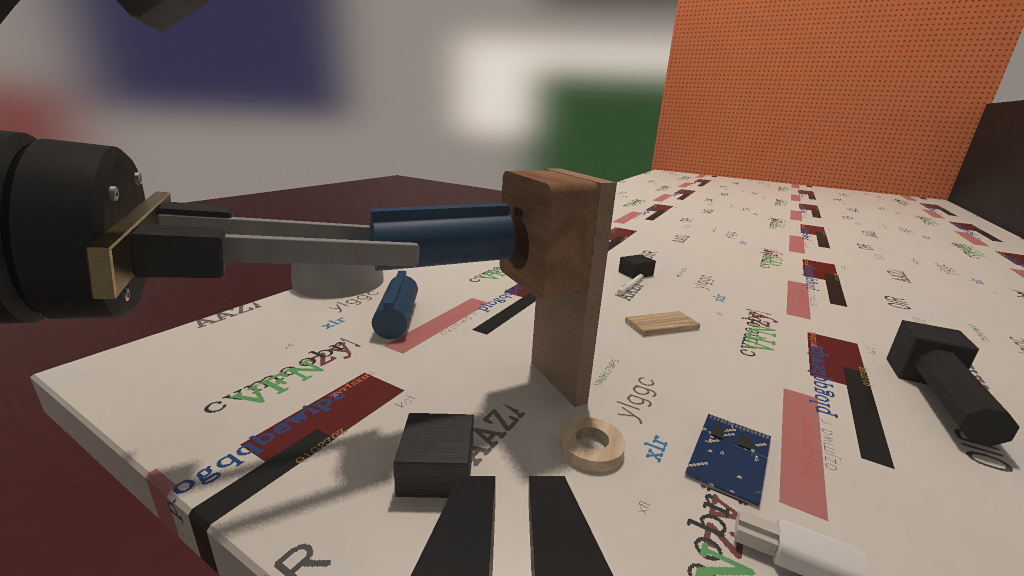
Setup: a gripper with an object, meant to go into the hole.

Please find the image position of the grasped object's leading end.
x=505, y=235
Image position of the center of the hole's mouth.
x=515, y=242
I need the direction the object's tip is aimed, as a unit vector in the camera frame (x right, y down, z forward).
[0.92, -0.11, 0.38]
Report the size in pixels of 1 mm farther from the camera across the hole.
0.8
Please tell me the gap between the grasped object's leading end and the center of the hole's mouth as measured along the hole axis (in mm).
7.5 mm
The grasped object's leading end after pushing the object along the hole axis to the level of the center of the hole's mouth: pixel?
x=517, y=234
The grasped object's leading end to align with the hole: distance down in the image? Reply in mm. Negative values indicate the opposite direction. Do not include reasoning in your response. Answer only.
4.4
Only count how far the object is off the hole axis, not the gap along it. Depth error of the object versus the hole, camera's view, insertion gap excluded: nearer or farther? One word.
nearer
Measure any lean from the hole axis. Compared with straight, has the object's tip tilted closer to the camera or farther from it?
Closer to the camera.
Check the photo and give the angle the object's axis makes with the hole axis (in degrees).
2.9°
